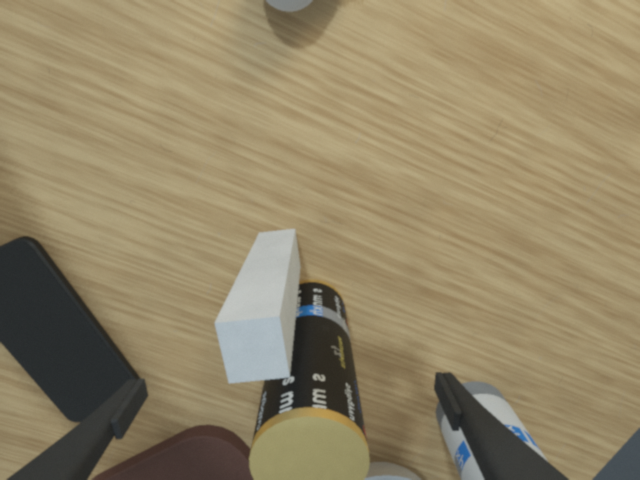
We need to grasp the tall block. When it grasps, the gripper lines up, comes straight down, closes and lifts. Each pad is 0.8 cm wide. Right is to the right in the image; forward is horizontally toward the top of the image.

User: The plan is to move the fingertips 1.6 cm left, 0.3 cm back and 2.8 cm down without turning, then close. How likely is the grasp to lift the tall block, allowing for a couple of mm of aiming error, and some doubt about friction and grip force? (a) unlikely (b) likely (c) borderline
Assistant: b

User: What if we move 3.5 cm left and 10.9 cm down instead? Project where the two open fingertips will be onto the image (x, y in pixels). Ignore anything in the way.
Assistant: (169, 265) and (326, 262)

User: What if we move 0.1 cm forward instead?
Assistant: (146, 384) and (434, 377)

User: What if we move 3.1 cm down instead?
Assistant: (179, 335) and (411, 330)

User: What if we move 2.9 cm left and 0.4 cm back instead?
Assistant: (66, 397) and (352, 390)
